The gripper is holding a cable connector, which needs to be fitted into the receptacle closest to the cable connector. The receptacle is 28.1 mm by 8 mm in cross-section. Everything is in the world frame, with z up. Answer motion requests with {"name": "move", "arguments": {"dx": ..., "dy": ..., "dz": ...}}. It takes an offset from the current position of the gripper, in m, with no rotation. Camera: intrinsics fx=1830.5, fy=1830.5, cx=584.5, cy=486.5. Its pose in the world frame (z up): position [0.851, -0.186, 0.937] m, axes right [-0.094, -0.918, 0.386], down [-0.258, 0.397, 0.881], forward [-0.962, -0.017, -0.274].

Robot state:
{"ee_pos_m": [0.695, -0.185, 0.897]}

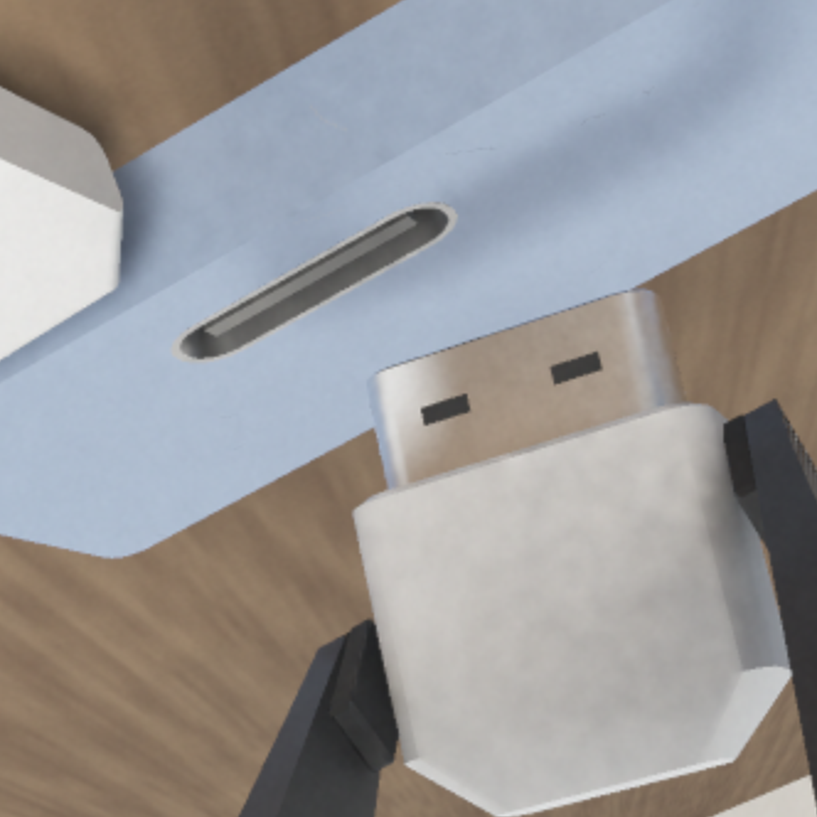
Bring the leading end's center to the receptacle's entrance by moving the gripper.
{"name": "move", "arguments": {"dx": -0.003, "dy": 0.015, "dz": -0.014}}
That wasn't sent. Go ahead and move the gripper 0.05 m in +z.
{"name": "move", "arguments": {"dx": 0.000, "dy": 0.000, "dz": 0.050}}
